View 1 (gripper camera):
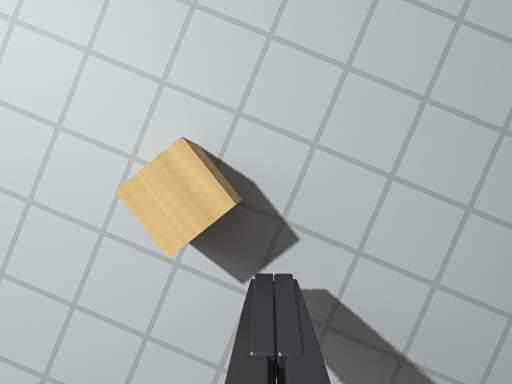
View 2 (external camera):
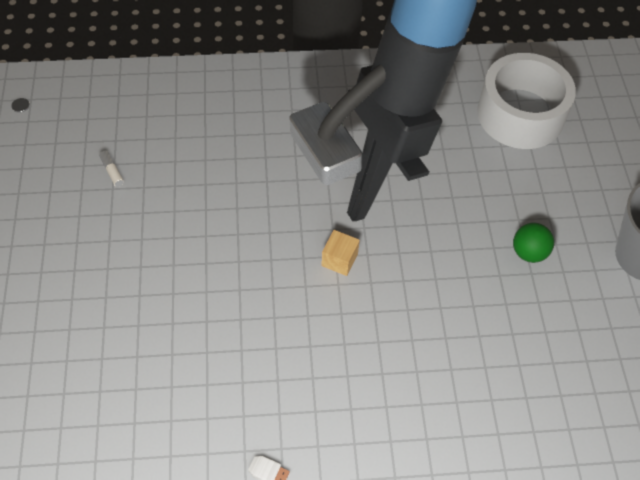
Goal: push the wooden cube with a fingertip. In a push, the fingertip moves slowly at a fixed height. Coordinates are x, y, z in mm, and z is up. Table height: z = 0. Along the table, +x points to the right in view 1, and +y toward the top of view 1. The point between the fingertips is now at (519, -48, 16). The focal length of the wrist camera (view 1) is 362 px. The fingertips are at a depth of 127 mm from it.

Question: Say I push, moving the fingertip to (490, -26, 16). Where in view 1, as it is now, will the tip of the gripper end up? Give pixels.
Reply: (189, 227)

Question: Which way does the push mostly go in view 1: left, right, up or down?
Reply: left

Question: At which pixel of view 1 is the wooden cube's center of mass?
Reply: (185, 195)

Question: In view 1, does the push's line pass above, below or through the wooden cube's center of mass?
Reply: Below it

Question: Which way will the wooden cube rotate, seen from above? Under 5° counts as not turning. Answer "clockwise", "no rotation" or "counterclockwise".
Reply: clockwise

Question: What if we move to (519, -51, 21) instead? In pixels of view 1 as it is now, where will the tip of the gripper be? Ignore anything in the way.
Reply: (274, 305)

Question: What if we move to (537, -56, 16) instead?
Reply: (323, 314)

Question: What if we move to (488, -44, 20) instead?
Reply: (182, 283)
